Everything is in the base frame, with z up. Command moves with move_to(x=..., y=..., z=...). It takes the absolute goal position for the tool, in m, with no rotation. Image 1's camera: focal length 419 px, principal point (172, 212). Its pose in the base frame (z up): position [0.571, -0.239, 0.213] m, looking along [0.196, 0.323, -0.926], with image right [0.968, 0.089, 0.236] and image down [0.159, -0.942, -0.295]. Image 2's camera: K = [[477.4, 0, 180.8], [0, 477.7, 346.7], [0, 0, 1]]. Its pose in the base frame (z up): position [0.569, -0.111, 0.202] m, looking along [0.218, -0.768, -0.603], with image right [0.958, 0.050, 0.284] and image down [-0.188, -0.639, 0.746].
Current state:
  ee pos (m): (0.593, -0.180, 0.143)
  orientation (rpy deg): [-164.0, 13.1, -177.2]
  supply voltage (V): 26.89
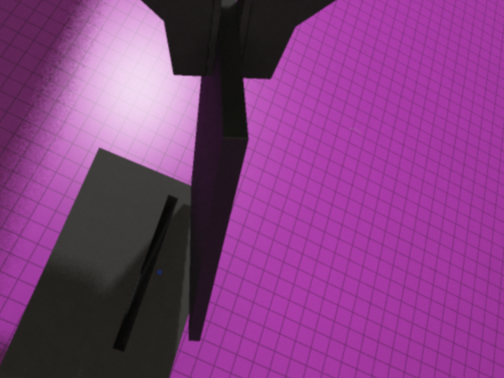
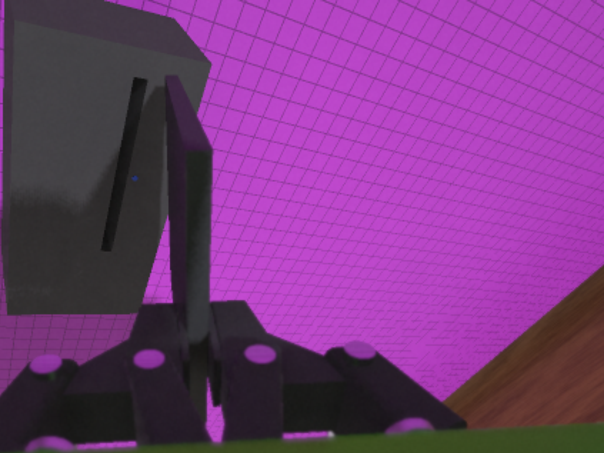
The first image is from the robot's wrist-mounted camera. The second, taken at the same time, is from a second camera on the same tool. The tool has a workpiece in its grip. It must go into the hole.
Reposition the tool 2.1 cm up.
move_to(x=0.593, y=-0.180, z=0.164)

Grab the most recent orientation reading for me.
[-164.0, 13.1, -177.2]

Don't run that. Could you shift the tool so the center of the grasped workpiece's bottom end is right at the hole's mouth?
move_to(x=0.578, y=-0.184, z=0.126)
